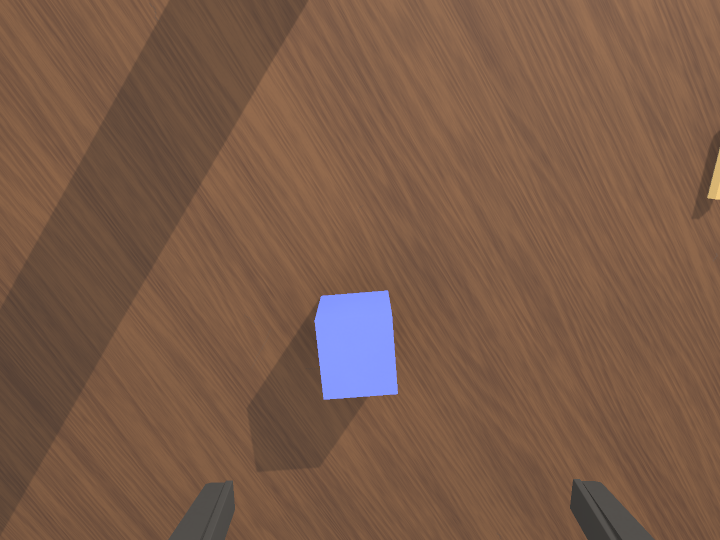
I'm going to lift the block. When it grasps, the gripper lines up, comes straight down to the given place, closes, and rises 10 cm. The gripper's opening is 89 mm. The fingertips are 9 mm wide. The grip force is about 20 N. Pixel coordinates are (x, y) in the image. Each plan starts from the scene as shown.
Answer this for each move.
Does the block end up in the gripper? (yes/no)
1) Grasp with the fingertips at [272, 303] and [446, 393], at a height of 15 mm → yes
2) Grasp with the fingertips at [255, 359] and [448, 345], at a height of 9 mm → yes
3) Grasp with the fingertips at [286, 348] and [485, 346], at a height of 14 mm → yes
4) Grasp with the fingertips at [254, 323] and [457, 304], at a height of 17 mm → yes
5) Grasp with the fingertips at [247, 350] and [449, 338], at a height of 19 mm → yes
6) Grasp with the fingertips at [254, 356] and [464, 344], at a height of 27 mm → yes
